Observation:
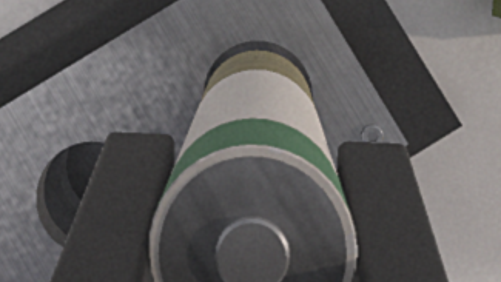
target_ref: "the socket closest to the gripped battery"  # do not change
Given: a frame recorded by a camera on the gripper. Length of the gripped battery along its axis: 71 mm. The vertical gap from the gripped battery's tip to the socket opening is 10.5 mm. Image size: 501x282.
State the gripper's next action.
It's lined up and straight, so guide it straight in.
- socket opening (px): (257, 96)
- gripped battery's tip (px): (257, 104)
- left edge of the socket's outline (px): (202, 96)
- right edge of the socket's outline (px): (312, 96)
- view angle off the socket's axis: 11°
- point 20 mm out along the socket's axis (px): (256, 118)
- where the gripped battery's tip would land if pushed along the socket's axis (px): (257, 93)
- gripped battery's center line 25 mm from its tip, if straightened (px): (256, 137)
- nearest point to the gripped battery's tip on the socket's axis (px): (257, 107)
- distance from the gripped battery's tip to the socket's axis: 0.6 mm
